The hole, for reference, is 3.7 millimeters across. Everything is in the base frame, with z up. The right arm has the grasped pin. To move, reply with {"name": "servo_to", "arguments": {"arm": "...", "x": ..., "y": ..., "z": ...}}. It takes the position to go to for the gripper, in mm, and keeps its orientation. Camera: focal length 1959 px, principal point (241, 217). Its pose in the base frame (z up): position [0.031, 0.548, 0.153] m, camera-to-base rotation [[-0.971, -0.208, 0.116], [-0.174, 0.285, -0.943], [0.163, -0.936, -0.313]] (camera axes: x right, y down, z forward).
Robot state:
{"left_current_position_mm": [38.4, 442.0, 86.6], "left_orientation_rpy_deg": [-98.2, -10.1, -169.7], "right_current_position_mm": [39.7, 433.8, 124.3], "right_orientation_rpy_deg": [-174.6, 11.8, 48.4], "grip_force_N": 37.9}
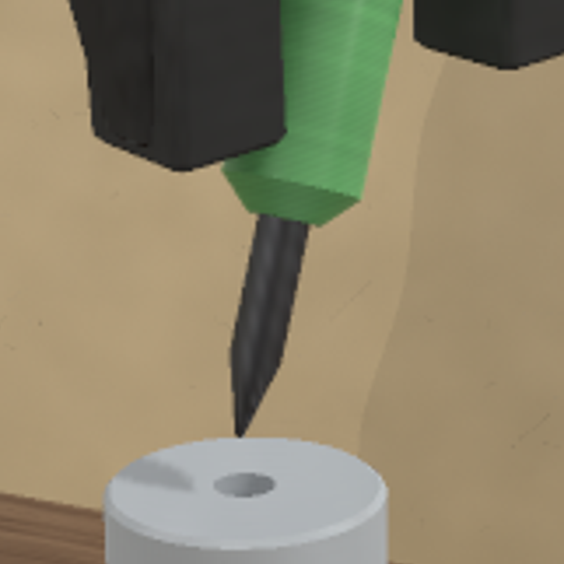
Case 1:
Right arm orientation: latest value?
[-174.6, 11.8, 48.4]

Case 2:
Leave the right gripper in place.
{"name": "servo_to", "arguments": {"arm": "right", "x": 39.7, "y": 433.8, "z": 124.3}}

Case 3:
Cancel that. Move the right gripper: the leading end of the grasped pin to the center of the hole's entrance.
{"name": "servo_to", "arguments": {"arm": "right", "x": 39.0, "y": 432.4, "z": 120.7}}
